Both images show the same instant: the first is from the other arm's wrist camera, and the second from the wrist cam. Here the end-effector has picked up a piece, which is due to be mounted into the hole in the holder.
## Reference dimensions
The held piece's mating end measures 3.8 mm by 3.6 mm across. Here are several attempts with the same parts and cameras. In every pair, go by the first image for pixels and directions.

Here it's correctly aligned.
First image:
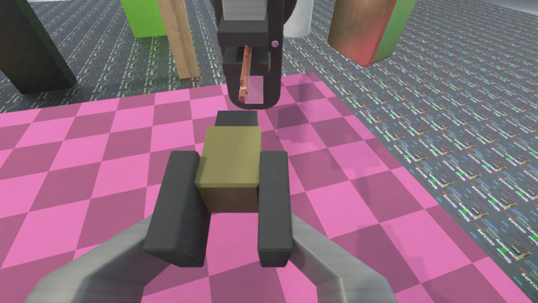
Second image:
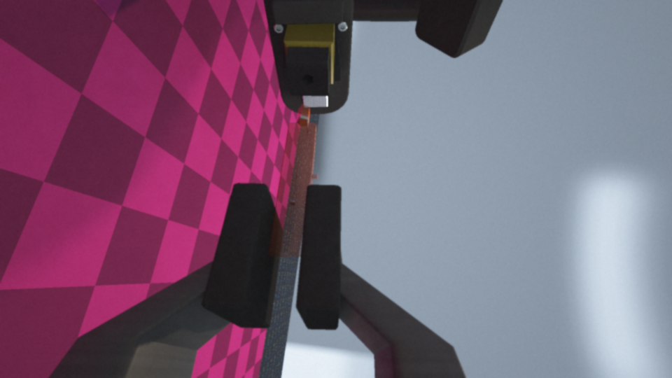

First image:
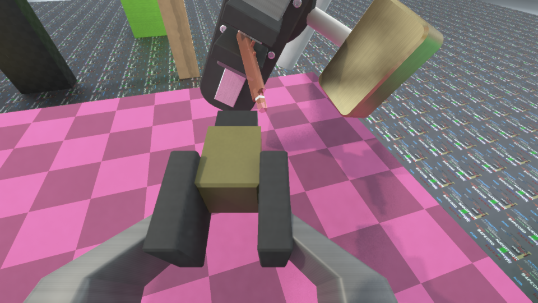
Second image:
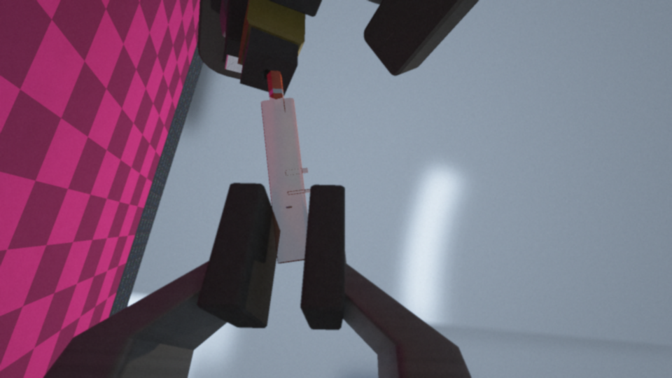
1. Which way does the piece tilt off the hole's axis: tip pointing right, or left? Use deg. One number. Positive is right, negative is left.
15

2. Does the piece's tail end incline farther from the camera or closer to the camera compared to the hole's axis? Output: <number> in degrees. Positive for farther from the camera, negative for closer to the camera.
-12

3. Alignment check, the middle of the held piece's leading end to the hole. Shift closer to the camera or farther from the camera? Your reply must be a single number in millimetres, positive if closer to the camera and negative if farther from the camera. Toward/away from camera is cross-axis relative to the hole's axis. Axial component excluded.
-1.2

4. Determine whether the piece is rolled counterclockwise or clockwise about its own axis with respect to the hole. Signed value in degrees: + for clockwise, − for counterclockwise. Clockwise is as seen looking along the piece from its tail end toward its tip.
-26
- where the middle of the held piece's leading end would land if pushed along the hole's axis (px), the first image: [262, 124]
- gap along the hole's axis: 8.0 mm

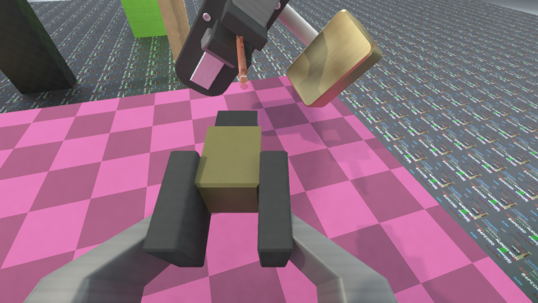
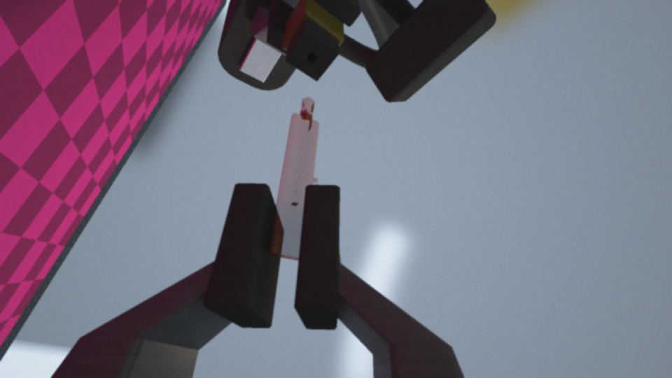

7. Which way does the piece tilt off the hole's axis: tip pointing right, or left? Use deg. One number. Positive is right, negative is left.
7

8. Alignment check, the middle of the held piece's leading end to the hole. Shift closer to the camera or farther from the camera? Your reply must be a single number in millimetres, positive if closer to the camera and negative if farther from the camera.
0.1

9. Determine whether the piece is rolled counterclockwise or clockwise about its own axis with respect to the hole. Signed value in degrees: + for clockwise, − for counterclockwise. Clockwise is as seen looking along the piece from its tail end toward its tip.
-9
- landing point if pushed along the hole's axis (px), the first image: [239, 125]
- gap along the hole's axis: 24.3 mm

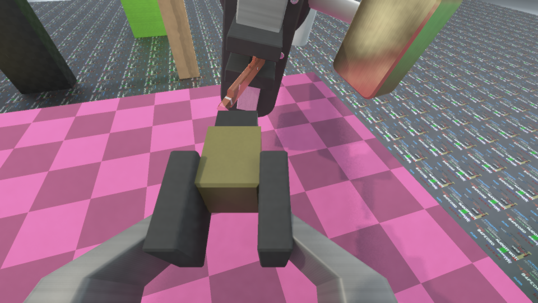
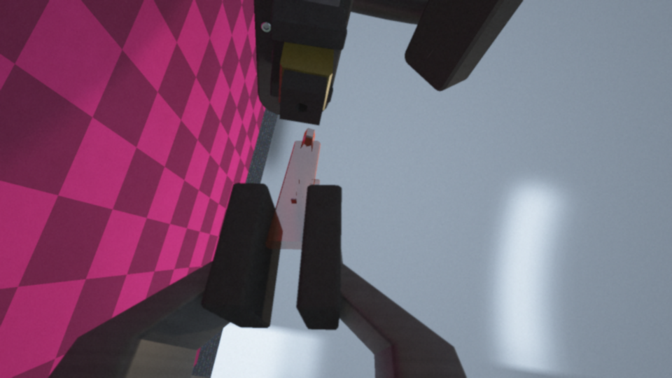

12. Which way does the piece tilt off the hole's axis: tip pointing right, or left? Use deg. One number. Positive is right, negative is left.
-18

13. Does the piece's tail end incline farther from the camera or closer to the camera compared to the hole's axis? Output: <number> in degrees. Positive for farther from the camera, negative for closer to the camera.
0

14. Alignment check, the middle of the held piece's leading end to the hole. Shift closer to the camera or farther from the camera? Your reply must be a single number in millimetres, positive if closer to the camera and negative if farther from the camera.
-2.3

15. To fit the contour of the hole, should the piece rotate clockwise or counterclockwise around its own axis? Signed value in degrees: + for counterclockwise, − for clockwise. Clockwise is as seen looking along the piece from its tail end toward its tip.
-13
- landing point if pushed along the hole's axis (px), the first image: [219, 116]
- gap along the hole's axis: 4.0 mm

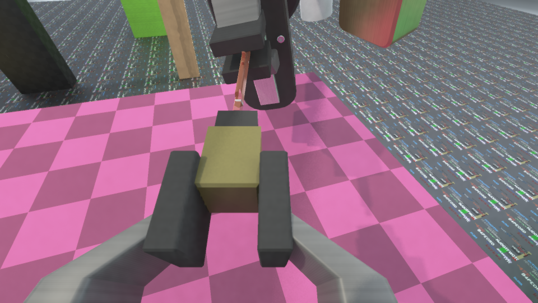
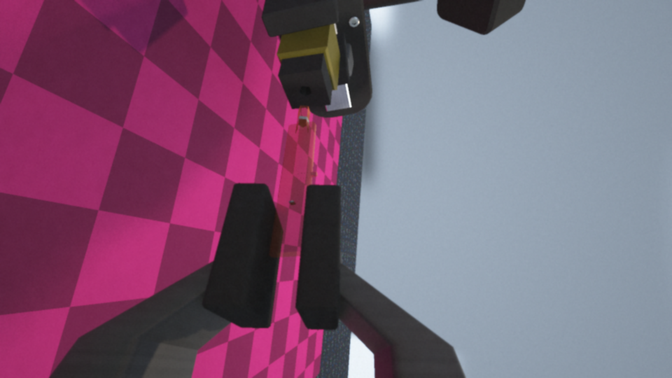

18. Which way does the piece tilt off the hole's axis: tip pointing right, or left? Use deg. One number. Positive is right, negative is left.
-1

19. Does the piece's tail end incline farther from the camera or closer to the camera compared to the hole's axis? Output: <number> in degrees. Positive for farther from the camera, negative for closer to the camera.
-3

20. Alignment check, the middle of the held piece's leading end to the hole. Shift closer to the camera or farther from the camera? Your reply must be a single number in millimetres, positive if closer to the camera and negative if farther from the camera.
0.4

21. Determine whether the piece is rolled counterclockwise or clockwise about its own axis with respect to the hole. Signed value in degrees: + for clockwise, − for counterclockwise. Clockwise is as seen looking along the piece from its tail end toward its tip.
-1
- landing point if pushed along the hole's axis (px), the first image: [235, 125]
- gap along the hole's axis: 6.9 mm

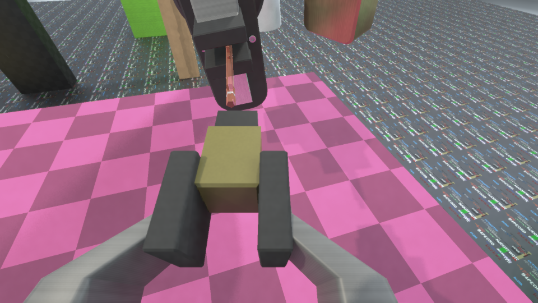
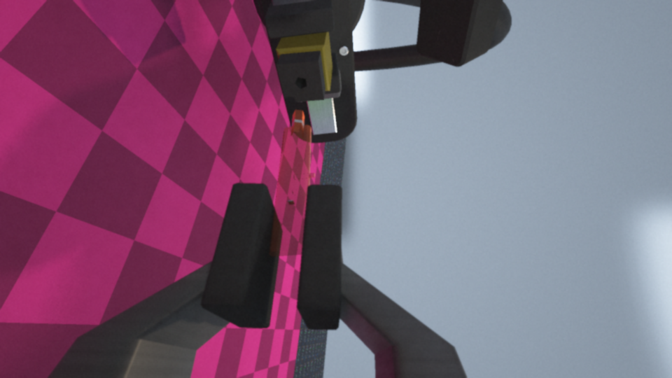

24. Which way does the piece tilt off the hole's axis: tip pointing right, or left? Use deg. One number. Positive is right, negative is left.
8

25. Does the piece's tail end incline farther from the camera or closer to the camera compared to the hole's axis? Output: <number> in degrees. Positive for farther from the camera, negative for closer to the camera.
-2

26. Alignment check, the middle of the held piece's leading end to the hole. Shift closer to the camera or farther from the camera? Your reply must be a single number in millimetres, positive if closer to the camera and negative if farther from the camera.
1.1

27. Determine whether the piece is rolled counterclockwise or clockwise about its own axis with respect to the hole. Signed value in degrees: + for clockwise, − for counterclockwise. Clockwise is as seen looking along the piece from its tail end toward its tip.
-1
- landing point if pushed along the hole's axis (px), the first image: [227, 125]
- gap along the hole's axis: 12.1 mm
